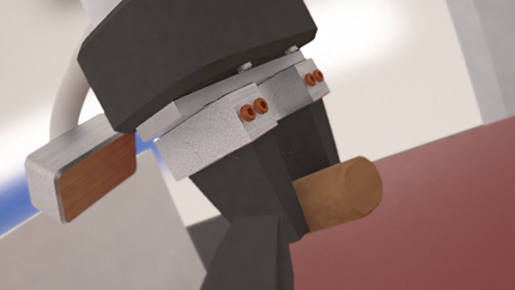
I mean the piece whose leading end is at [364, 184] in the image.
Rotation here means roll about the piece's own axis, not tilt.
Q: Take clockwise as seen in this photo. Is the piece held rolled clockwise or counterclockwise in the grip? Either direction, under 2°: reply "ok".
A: Clockwise
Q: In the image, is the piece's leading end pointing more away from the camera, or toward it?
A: Toward
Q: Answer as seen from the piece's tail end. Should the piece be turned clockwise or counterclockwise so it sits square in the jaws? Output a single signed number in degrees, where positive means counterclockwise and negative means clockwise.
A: -5
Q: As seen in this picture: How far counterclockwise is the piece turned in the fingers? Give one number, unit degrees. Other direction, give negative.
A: -5
